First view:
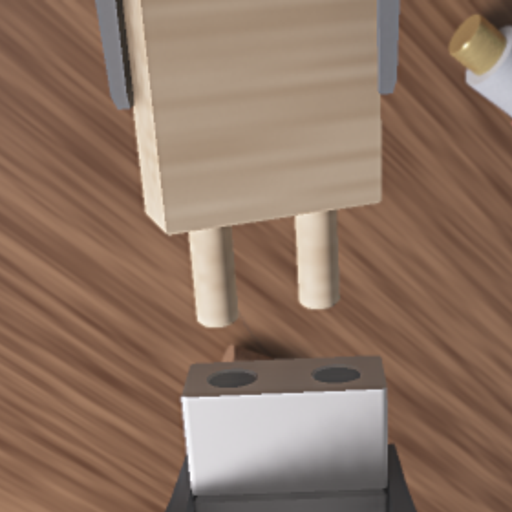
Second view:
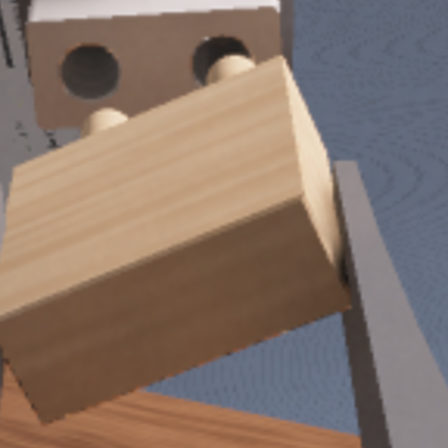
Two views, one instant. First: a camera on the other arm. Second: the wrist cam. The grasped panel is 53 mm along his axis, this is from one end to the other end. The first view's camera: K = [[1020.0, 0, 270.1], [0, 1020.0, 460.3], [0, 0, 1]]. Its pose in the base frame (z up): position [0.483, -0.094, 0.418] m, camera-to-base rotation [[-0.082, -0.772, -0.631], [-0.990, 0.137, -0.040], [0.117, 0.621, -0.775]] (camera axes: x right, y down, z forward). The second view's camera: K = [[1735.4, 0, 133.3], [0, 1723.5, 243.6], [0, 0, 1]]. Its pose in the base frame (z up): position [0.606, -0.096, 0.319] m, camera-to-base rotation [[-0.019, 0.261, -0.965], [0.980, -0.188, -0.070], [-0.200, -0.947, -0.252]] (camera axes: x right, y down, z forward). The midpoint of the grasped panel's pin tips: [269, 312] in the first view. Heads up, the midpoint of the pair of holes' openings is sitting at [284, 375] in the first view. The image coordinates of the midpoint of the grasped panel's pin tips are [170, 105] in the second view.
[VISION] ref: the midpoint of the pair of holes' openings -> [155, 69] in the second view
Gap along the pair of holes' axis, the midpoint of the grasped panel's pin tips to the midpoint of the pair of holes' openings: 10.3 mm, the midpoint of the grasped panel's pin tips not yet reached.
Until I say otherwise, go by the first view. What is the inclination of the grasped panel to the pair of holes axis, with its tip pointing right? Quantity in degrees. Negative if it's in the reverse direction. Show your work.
Tip at [269, 312]
30 mm back along its center line: [256, 110]
If it were straight, that would be at [257, 109]
The difference has a component of 0.7 px left
At about 7.08 px/mm, that's 0.7 / 7.08 = 0.1 mm
Its back end leans asin(0.1 / 30) = 0° that way
=> 0
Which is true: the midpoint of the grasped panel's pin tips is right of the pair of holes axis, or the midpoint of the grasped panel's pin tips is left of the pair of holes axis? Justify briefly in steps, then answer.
Tip at [269, 312], pair of holes at [284, 375]
Gap along the axis ≈ 10.3 mm
Pushed straight in, it lands at [273, 374]
Its miss has a component of 10.8 px left
Scale that way ≈ 6.3 px/mm
Offset = 10.8 / 6.3 = 1.7 mm
=> left
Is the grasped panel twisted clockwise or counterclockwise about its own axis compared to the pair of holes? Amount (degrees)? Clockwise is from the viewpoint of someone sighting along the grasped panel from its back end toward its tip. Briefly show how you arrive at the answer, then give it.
Across its tip, its midline runs from [199, 324] to [337, 300]
Matched to the pair of holes, that would run from [196, 316] to [343, 308]
So it's rolled about 21° counterclockwise
=> 21° counterclockwise
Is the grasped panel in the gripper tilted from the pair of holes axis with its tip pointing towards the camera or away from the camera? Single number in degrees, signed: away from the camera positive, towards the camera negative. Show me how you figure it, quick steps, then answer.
Tip at [269, 312]
30 mm back along its center line: [256, 110]
If it were straight, that would be at [257, 109]
The difference has a component of 1.0 px towards the camera
At about 0.91 px/mm, that's 1.0 / 0.91 = 1.1 mm
Its back end leans asin(1.1 / 30) = 2° that way, so its tip points away from the camera
=> +2
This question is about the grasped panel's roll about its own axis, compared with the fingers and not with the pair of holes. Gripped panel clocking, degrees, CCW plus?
+21°
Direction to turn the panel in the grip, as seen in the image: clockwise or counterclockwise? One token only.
clockwise
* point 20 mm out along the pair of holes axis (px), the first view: [277, 251]
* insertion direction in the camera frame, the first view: [0.06, 0.90, 0.44]
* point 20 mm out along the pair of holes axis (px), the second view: [154, 135]
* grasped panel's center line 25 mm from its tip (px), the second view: [169, 191]
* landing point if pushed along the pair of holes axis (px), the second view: [170, 72]
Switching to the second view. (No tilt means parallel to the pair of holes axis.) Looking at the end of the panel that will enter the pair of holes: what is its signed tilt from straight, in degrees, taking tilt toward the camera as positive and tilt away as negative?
-2°
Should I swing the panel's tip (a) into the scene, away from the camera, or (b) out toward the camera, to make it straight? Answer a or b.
b
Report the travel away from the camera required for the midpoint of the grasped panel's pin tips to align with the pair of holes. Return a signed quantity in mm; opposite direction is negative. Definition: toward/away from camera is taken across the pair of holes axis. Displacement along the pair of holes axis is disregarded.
-0.4
